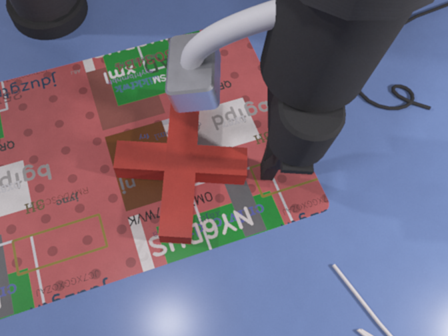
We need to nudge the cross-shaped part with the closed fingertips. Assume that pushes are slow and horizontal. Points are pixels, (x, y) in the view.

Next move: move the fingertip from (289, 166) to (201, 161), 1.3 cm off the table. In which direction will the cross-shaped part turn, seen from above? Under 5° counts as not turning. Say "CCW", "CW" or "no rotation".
no rotation
